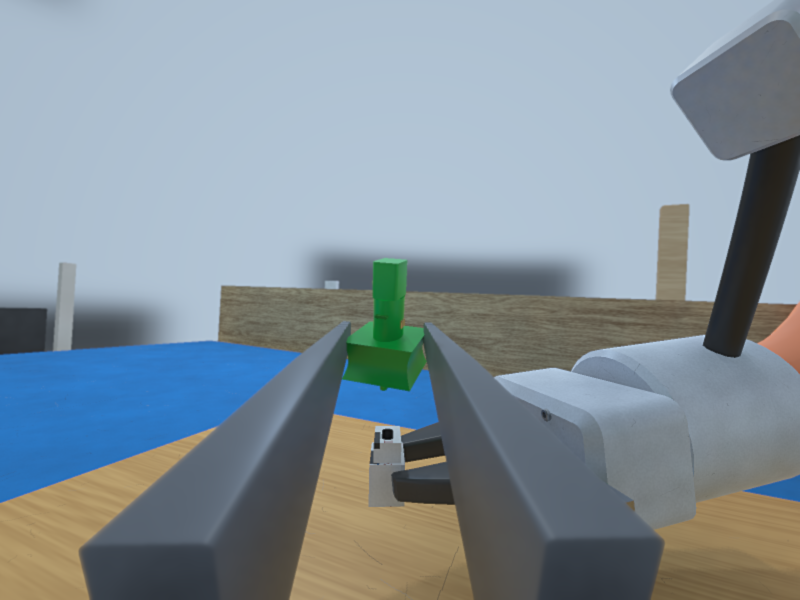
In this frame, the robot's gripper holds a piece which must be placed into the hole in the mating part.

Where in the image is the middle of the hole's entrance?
[387, 434]
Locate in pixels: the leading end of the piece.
[386, 384]
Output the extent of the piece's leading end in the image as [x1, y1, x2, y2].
[380, 379, 392, 390]
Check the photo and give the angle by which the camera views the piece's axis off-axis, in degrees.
63°
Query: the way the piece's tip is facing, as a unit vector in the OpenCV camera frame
[-0.04, 0.97, 0.23]
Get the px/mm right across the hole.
2.4
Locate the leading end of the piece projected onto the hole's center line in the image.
[388, 384]
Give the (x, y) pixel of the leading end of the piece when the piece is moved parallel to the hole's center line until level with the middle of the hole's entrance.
[385, 435]
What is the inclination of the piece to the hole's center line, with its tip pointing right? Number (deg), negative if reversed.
-1
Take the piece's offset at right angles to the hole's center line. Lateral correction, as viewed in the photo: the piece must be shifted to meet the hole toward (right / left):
Right
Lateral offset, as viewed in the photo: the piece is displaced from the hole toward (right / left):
Left
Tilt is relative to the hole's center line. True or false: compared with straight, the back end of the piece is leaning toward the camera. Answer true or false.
true
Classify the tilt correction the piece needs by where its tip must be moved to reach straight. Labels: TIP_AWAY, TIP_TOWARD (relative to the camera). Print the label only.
TIP_TOWARD
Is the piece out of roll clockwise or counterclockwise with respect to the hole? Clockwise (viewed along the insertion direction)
Clockwise
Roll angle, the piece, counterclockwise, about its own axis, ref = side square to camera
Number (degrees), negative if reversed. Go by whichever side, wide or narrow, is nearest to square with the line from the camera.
-18
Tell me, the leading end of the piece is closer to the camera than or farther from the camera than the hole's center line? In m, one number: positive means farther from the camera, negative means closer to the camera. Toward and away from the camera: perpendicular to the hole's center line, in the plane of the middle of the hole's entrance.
-0.0017
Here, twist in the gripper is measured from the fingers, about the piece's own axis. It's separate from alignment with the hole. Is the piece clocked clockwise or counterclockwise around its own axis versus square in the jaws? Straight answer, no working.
Clockwise
